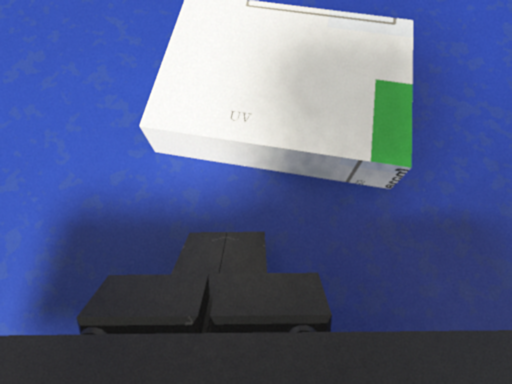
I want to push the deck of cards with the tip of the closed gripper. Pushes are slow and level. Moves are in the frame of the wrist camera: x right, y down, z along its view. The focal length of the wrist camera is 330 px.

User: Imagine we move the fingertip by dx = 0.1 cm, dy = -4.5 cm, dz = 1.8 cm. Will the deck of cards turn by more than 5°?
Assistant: Yes.

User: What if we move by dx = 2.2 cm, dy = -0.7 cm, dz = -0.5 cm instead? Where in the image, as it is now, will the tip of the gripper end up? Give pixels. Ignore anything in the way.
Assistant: (297, 230)
